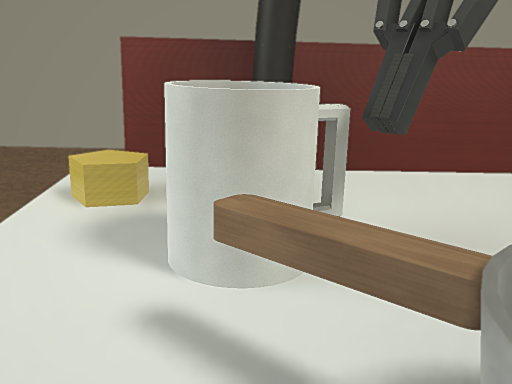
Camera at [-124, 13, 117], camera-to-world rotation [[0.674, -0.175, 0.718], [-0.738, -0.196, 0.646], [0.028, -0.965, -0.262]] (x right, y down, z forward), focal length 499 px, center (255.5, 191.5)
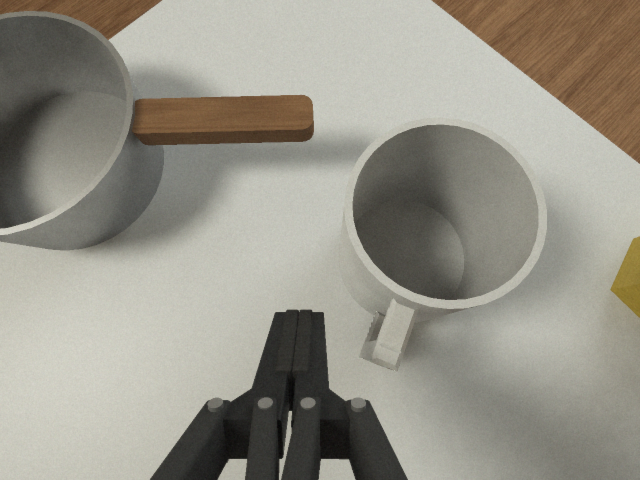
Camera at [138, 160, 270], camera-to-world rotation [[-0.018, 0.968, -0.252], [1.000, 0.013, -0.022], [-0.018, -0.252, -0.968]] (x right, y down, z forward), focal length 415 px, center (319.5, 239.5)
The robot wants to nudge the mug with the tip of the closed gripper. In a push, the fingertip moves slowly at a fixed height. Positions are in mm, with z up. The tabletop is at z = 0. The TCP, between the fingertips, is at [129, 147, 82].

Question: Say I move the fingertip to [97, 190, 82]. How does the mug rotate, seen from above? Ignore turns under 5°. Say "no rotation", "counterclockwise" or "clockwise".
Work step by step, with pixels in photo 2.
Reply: The push goes from [299, 327] to [395, 257].
In photo 2, it goes mostly right.
The center of mass is at [412, 251]. Projected to the push's height, it's at [429, 232].
The push's line passes through the center of mass.
Pushing right, through the center of mass, slides it with almost no turn.
Answer: no rotation
